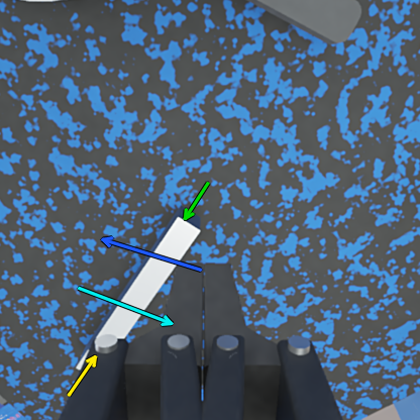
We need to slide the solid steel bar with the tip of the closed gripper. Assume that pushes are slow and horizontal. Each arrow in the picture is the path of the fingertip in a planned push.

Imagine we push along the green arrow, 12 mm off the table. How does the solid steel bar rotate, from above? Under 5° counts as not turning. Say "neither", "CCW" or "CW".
neither
